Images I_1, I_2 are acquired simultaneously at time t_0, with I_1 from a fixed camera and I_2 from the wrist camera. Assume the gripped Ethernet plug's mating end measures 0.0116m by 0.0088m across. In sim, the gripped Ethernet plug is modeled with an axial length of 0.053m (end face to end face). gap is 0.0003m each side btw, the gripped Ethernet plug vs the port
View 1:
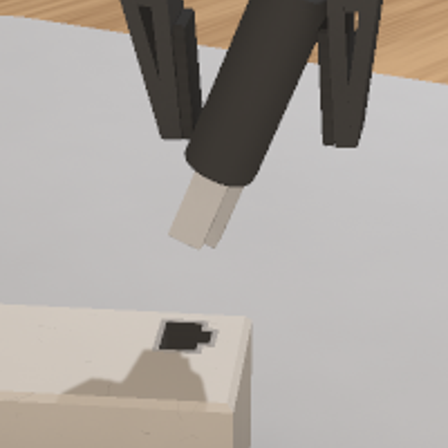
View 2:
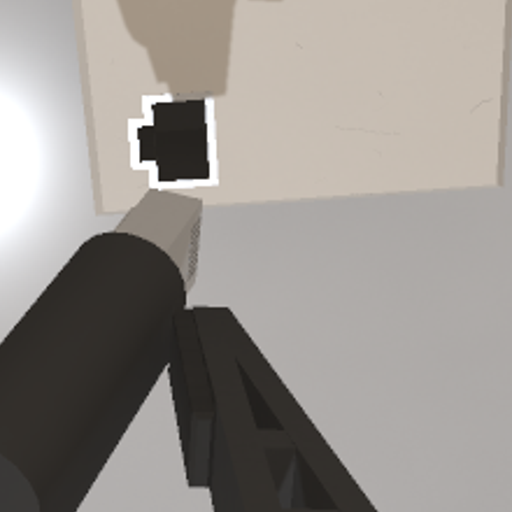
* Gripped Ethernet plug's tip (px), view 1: (191, 231)
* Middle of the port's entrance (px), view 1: (180, 336)
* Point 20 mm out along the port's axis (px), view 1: (180, 240)
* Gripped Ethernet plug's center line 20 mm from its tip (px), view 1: (230, 141)
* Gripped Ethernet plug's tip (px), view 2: (174, 233)
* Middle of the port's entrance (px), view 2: (180, 141)
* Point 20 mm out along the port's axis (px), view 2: (187, 217)
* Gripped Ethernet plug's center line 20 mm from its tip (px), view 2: (112, 319)
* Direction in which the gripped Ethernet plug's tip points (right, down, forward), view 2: [0.42, -0.41, 0.81]
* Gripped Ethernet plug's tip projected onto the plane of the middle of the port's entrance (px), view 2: (168, 151)
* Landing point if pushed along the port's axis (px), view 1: (191, 333)

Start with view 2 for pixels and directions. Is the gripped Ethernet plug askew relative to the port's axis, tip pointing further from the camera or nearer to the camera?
Further

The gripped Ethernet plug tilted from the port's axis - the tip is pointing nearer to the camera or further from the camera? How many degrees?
Further, 3°

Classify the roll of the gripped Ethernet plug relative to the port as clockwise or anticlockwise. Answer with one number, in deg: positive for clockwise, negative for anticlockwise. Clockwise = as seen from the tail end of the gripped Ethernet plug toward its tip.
8

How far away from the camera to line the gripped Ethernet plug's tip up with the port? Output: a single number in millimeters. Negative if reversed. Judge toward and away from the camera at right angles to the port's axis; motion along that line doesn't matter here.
-1
